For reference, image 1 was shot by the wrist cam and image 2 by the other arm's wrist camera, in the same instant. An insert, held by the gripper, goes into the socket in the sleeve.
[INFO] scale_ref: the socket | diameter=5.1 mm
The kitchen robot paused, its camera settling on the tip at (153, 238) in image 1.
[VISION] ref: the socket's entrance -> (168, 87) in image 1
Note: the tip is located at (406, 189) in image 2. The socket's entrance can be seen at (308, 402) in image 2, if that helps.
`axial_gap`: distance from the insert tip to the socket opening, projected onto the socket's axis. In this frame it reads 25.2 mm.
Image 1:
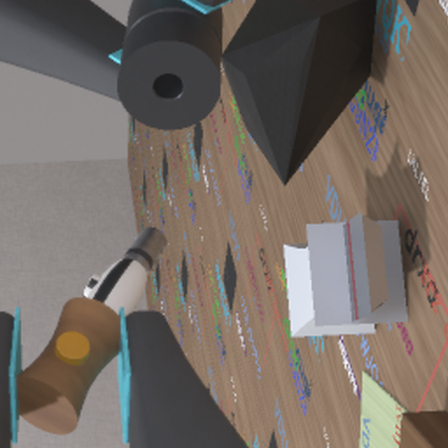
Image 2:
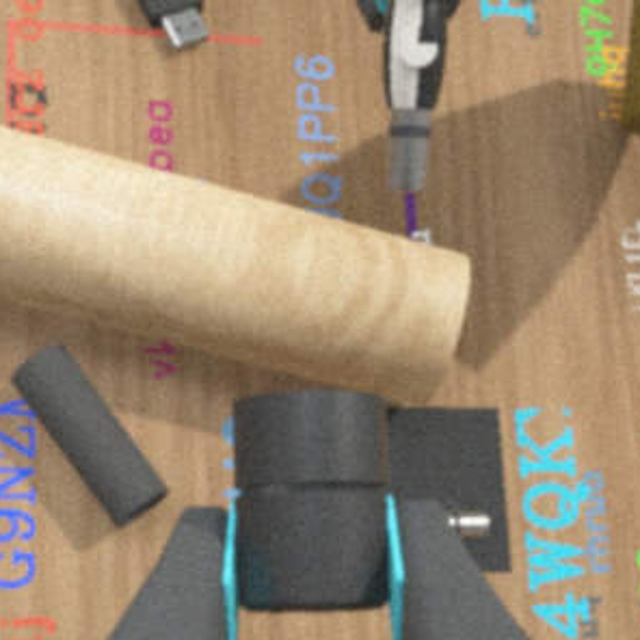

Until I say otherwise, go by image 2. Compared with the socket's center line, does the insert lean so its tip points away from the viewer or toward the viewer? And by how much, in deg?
Away, 19 degrees
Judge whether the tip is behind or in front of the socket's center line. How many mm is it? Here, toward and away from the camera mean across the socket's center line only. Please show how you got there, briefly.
Image 2: tip at (406, 189), socket at (308, 402)
Image 1: tip at (153, 238), socket at (168, 87)
Let g be the gap along the axis, d the offset away from image 2's camera, and s the offset to the right in image 2
s ≈ 12.0 mm
In image 2 it looks 24.6 mm out along the axis: 0.99 g - 0.15 d + 0.01 s = 24.6
In image 1 it looks 0.1 mm across the axis (right is positive): 0.98 d - 0.21 s = 0.1
Solving: g = 25.1 mm, d = 2.7 mm
=> Behind, 2.7 mm
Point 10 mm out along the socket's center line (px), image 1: (165, 121)
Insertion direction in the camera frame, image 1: [0.13, -0.72, 0.68]
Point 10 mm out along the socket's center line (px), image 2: (306, 316)
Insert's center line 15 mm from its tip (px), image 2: (414, 51)
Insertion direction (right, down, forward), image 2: [0.02, 1.00, -0.02]
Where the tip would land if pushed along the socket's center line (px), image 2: (411, 402)
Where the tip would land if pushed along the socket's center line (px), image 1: (163, 145)
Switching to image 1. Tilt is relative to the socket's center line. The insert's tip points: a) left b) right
b
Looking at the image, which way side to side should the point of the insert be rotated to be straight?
Left
